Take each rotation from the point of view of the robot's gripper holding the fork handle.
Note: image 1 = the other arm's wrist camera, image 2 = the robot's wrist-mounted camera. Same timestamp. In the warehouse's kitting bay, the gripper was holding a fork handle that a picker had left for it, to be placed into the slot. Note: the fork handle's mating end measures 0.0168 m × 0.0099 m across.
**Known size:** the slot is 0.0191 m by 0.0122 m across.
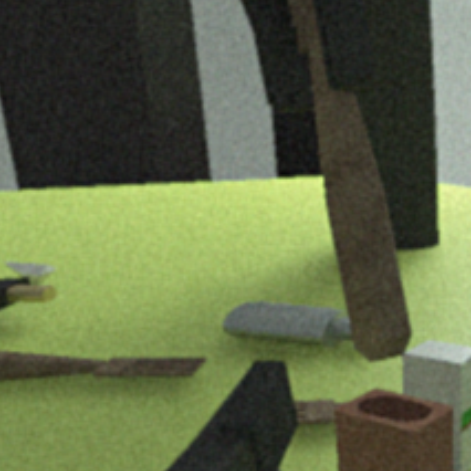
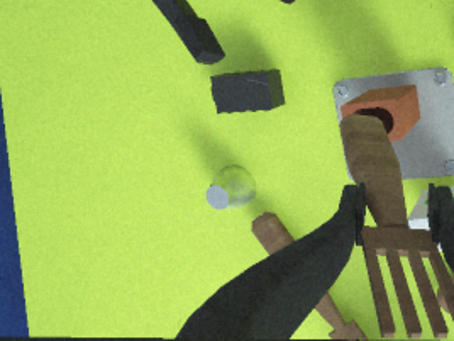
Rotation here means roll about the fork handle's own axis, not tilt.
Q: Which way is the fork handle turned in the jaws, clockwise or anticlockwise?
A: clockwise
